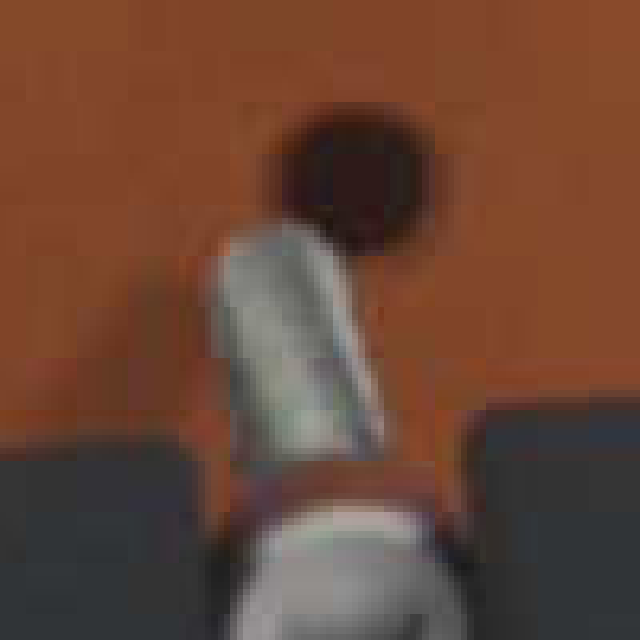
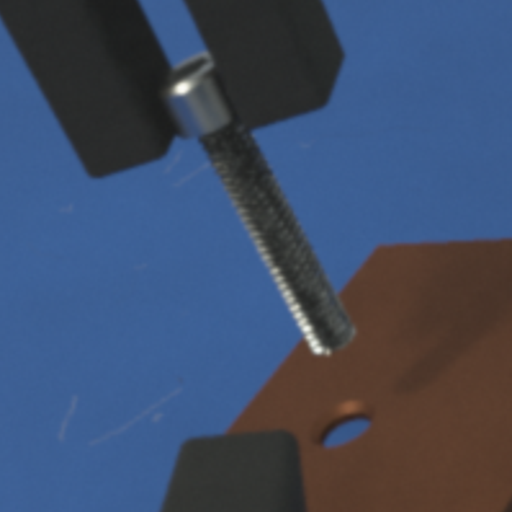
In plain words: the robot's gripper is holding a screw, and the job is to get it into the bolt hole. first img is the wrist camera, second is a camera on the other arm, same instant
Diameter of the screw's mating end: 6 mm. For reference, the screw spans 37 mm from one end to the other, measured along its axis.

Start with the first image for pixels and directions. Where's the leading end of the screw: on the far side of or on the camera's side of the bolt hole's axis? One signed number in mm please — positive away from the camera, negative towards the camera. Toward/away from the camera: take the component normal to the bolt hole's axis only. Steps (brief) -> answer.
The first image: leading end at (275,284), bolt hole at (356,194)
The second image: leading end at (334,341), bolt hole at (341,423)
Let g be the gap along the axis, d the offset away from the first image's camera, and s the offset to the right in the first image
s ≈ -4.0 mm
In the first image it looks 3.4 mm out along the axis: 0.29 g + 0.96 d + 0.04 s = 3.4
In the second image it looks 9.3 mm out along the axis: 0.85 g + 0.47 d + 0.21 s = 9.3
Solving: g = 11.9 mm, d = 0.1 mm
Final answer: 0.1
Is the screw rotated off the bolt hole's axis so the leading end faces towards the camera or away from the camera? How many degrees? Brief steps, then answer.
Leading end at (275,284)
30 mm back along its center line: (334,559)
If it were straight, that would be at (290,545)
The difference has a component of 19.0 px away from the camera
At about 25.8 px/mm, that's 19.0 / 25.8 = 0.7 mm
Its tail end leans asin(0.7 / 30) = 1° that way, so its leading end points towards the camera
Final answer: 1° towards
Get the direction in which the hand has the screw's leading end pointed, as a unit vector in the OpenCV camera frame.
[-0.08, -0.43, 0.90]
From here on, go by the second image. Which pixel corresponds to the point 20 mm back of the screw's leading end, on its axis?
(259,201)
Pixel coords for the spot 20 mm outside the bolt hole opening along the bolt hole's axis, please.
(277,294)
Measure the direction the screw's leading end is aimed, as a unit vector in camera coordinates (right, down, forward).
[0.40, 0.73, 0.55]
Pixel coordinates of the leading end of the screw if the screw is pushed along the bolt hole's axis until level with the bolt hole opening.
(370,415)
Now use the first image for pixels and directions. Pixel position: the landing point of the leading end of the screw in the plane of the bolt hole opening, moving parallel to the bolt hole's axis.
(271,205)
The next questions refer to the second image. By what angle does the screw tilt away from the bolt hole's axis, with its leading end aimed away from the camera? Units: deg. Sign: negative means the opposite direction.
-2
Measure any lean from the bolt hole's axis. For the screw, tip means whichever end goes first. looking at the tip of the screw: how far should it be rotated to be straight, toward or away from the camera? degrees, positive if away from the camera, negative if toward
+2°
